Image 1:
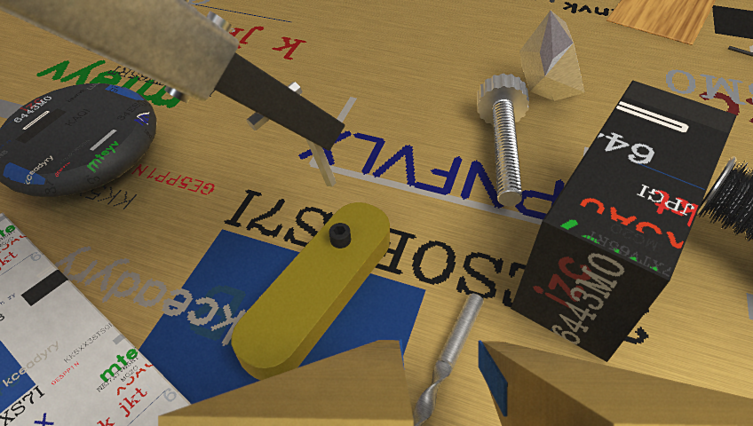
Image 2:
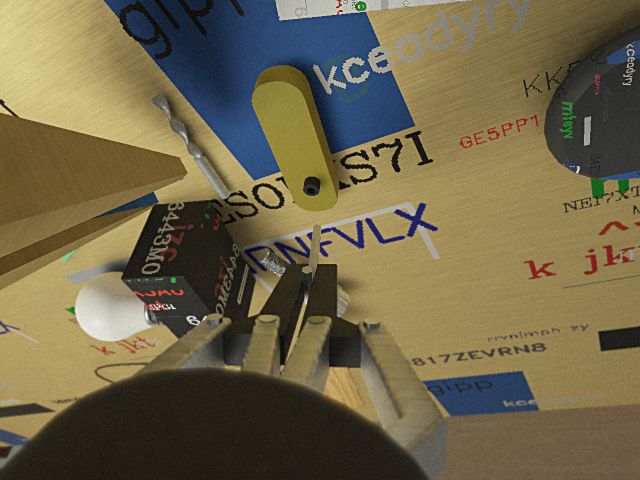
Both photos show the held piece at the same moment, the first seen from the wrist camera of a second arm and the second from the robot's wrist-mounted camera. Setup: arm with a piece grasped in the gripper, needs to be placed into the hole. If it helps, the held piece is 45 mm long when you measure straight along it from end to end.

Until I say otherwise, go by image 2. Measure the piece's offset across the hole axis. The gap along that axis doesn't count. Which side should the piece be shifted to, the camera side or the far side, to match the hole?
The camera side, 1.8 mm.
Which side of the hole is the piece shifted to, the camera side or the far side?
The far side, 1.8 mm.
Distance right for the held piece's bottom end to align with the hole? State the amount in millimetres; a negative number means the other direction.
-5.2
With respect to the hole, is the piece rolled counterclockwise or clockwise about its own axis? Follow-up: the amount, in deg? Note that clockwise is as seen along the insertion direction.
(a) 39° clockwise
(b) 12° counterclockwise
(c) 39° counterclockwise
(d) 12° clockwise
d
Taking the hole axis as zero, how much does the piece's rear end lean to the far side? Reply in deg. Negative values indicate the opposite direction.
-11
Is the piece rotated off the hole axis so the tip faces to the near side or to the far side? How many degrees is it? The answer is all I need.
11° to the far side
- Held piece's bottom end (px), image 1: [331, 182]
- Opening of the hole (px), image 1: [339, 230]
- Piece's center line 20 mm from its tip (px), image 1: [315, 145]
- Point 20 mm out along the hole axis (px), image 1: [335, 194]
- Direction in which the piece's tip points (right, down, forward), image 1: [0.18, 0.55, 0.81]
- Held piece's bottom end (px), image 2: [317, 227]
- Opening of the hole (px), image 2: [311, 190]
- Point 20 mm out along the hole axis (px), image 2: [306, 222]
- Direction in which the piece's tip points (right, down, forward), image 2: [0.06, -0.64, 0.76]
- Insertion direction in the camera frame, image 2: [0.09, -0.78, 0.62]
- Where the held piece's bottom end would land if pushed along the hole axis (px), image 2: [321, 195]
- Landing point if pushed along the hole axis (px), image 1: [335, 219]
